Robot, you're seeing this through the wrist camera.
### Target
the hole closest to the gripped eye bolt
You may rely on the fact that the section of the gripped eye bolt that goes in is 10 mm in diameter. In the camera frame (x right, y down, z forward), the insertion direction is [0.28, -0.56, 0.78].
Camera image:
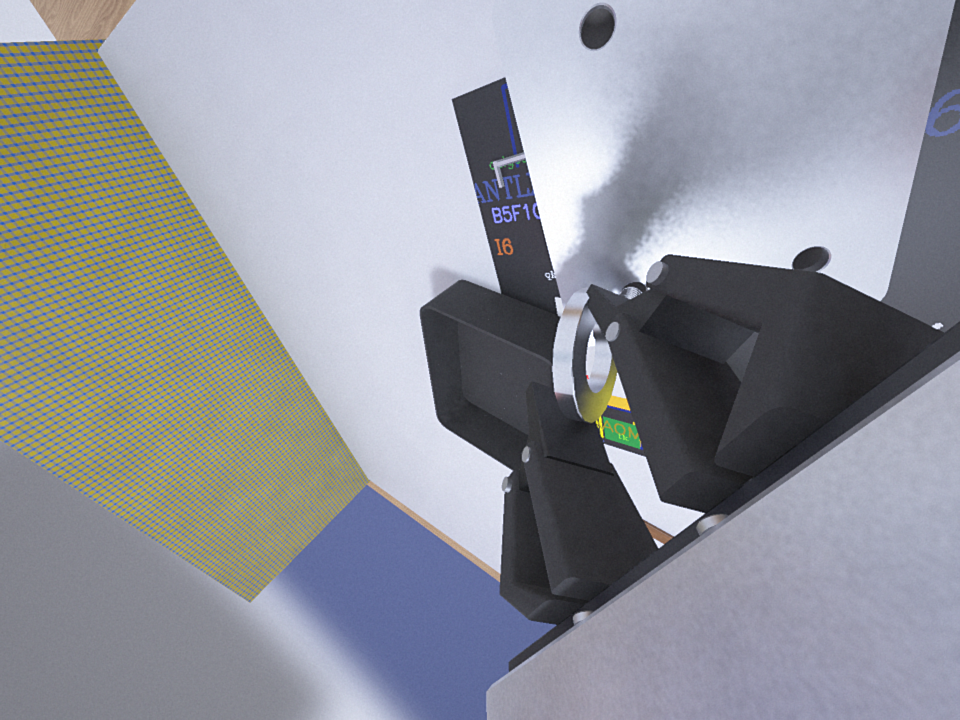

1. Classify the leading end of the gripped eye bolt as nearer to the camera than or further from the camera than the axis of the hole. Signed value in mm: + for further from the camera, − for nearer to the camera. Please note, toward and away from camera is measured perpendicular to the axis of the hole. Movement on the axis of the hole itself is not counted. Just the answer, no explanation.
-1.1
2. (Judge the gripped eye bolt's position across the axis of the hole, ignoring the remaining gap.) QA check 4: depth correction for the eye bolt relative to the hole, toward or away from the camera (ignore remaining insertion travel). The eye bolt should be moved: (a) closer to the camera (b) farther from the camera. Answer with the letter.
b
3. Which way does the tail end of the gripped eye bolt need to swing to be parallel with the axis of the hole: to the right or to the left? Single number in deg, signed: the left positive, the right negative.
-17.1
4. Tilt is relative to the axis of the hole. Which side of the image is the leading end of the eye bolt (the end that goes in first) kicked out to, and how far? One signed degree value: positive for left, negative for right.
-17.1°
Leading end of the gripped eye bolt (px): x=631, y=297
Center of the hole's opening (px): x=634, y=293
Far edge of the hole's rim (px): x=635, y=303
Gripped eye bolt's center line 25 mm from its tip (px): x=612, y=324
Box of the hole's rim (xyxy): [621, 282, 647, 304]
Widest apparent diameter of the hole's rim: 26 px
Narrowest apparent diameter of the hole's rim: 21 px
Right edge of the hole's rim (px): x=647, y=291
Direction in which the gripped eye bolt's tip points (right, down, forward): [0.56, -0.50, 0.66]
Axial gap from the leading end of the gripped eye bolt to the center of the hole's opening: 5.9 mm
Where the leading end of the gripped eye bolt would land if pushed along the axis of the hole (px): x=630, y=291
